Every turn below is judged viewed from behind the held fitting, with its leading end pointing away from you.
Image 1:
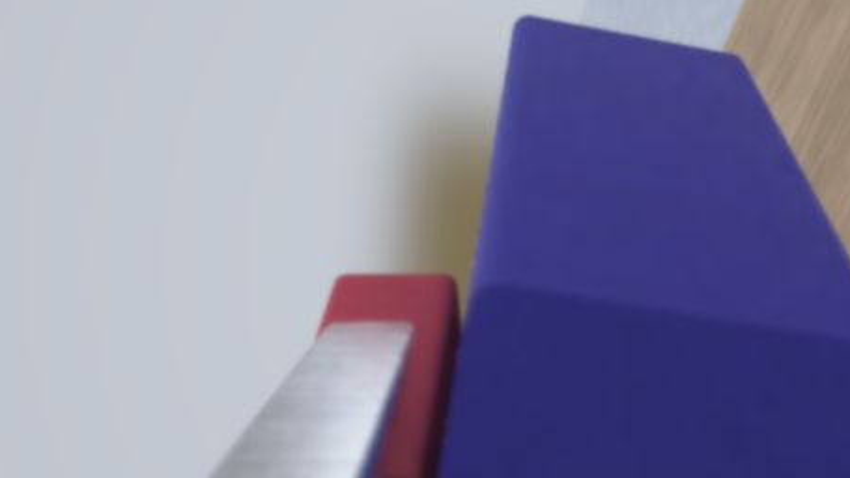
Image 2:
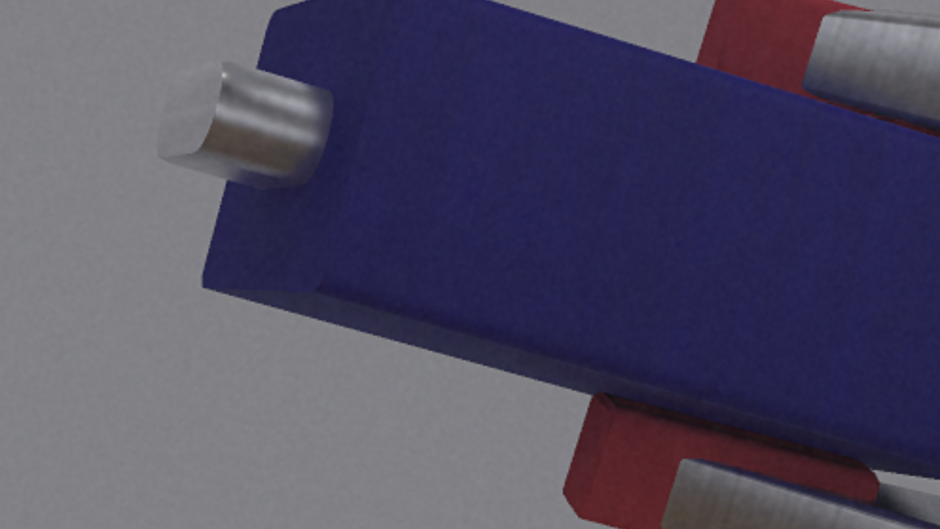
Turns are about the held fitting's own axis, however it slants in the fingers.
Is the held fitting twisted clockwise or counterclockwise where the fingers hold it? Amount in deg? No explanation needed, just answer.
12° clockwise
